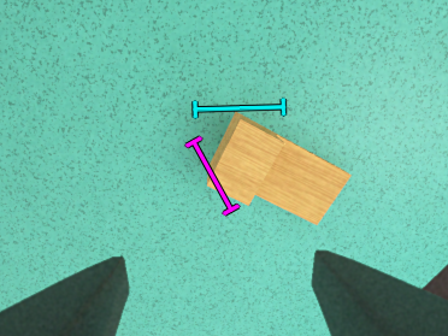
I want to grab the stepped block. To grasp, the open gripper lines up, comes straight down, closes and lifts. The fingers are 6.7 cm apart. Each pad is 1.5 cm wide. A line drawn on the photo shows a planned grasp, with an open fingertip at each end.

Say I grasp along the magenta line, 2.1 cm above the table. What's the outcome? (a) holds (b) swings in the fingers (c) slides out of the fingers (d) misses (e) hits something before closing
c
